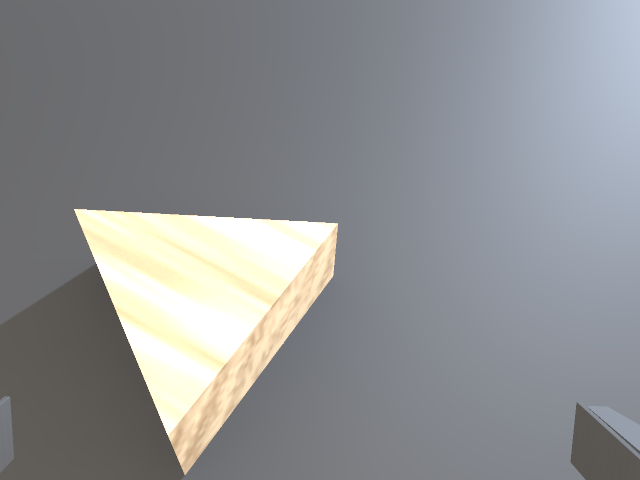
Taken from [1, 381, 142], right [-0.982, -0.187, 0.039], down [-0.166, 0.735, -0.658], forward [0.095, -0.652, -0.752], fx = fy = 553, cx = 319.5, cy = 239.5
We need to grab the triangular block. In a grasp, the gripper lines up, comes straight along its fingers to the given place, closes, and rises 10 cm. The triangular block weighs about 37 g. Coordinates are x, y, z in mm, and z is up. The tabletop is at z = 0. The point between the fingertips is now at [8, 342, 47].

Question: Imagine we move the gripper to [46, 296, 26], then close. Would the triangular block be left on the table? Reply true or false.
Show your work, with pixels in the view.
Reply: Open fingertips: [8, 261] and [383, 267]
Their height above the table: 26 mm
Way in: clear.
The fingers overlap it by 5 mm from their tips.
They meet a corner or a slope.
That's too steep for friction to hold.
Answer: true

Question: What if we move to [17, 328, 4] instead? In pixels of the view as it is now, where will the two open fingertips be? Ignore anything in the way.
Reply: [76, 433] and [467, 436]

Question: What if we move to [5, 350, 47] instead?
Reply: [7, 473] and [598, 477]

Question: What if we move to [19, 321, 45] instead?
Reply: [24, 322] and [505, 330]

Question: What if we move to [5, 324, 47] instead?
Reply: [80, 340] and [579, 347]
